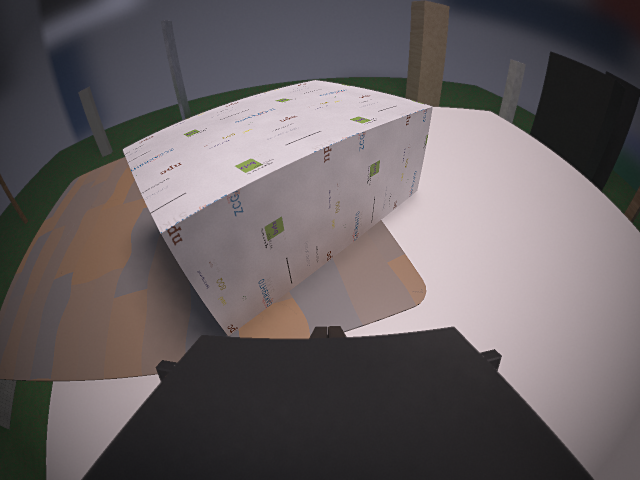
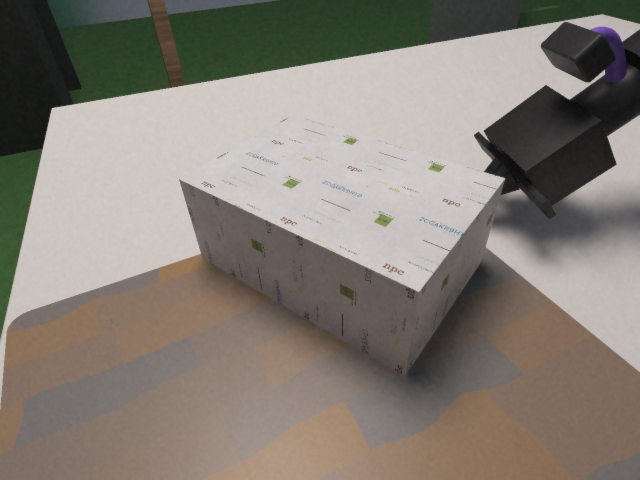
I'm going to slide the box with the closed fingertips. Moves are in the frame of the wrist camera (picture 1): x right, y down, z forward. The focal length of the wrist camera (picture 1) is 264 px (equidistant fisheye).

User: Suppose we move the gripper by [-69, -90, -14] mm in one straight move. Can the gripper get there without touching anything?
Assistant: No.

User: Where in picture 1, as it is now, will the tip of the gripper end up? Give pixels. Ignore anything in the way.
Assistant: [185, 144]

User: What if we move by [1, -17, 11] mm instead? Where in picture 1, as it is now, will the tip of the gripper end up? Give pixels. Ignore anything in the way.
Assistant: [330, 292]
